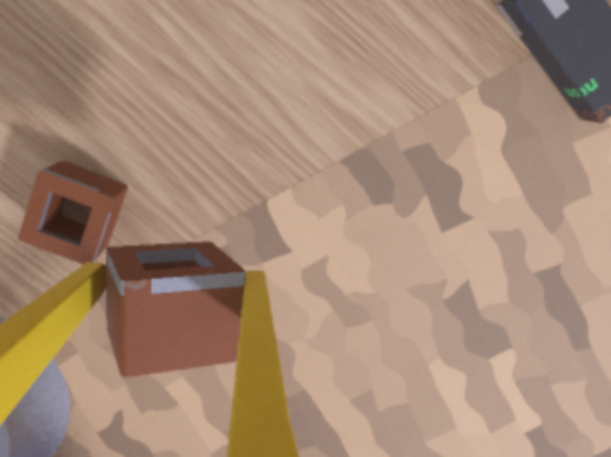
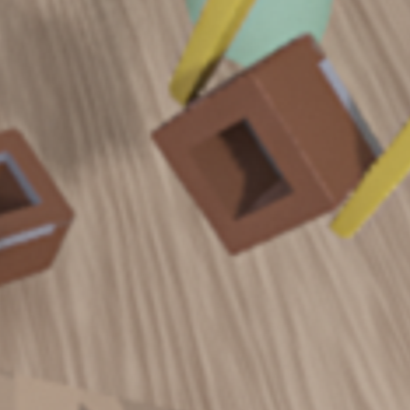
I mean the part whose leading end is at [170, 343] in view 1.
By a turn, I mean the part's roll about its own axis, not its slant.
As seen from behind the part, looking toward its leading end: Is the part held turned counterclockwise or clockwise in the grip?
counterclockwise
